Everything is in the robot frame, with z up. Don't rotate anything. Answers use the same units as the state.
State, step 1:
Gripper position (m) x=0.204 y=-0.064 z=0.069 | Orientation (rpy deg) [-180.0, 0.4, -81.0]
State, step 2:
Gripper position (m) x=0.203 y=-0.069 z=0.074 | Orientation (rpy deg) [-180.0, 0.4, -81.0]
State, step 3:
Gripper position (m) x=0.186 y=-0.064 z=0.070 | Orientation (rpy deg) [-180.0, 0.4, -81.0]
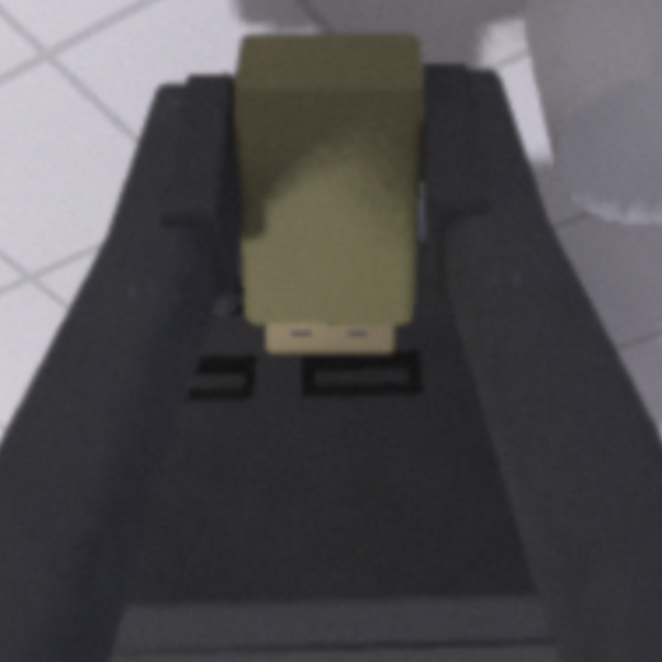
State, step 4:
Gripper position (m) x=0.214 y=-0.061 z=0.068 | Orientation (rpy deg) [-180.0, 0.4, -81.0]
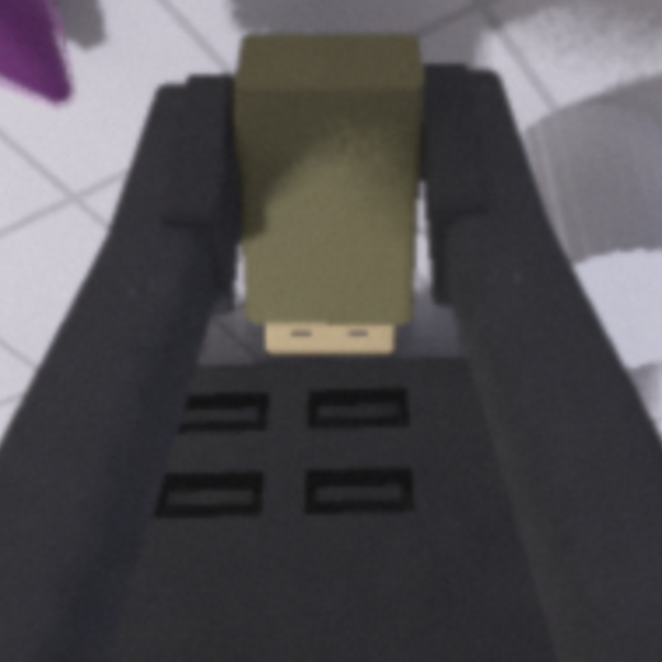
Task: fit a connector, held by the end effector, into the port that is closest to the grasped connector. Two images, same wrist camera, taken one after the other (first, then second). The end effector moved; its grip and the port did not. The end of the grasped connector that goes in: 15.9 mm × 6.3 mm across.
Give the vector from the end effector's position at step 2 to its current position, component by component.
x=0.011 y=0.008 z=-0.006

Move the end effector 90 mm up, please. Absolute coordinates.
x=0.214 y=-0.061 z=0.158
